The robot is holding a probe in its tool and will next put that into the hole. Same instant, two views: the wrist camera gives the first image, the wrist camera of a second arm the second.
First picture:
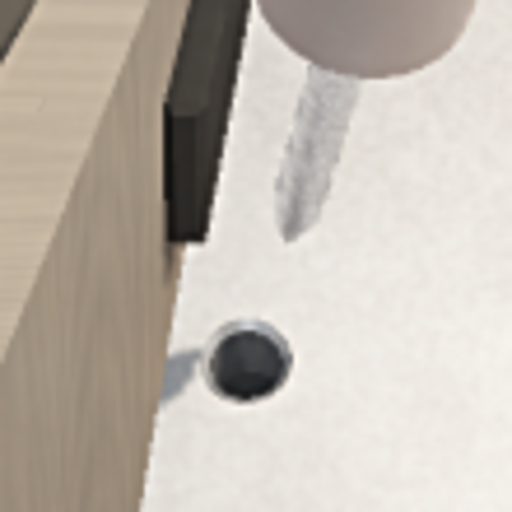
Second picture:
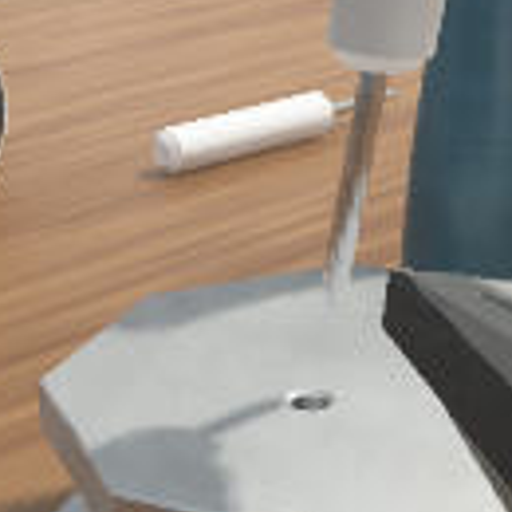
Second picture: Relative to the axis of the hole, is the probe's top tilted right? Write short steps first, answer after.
Tip at (328, 313)
30 mm back along its center line: (377, 57)
If it were straight, that would be at (333, 56)
The difference has a component of 43.7 px right
At about 9.65 px/mm, that's 43.7 / 9.65 = 4.5 mm
Its top leans asin(4.5 / 30) = 9° that way, so its tip points left
So: yes

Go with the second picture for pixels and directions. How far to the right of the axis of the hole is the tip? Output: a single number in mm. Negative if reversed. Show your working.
Tip at (328, 313), hole at (309, 399)
Gap along the axis ≈ 9.2 mm
Pushed straight in, it lands at (327, 385)
Its miss has a component of 17.9 px right
Scale that way ≈ 8.74 px/mm
Offset = 17.9 / 8.74 = 2.0 mm
So: +2.0

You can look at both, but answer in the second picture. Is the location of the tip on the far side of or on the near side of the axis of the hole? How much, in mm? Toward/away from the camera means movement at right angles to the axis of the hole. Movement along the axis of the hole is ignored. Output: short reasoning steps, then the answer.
The second picture: tip at (328, 313), hole at (309, 399)
The first picture: tip at (287, 241), hole at (246, 361)
Let g be the gap along the axis, d the offset away from the second picture's camera, and s the offset to the right in the second picture
s ≈ 2.0 mm
In the second picture it looks 10.1 mm out along the axis: 0.9 g + 0.43 d = 10.1
In the first picture it looks 6.8 mm out along the axis: 0.4 g + 0.88 d - 0.27 s = 6.8
Solving: g = 9.2 mm, d = 4.1 mm
So: 4.1 mm to the far side
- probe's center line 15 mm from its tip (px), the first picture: (320, 127)
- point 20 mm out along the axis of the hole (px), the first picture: (231, 216)
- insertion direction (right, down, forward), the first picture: [-0.01, 0.56, 0.83]
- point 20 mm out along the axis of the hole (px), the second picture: (311, 237)
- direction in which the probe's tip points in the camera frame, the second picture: [-0.06, 0.90, 0.42]
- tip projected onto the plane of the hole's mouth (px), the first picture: (290, 305)

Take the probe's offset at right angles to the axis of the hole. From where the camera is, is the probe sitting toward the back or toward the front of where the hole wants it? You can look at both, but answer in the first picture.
back
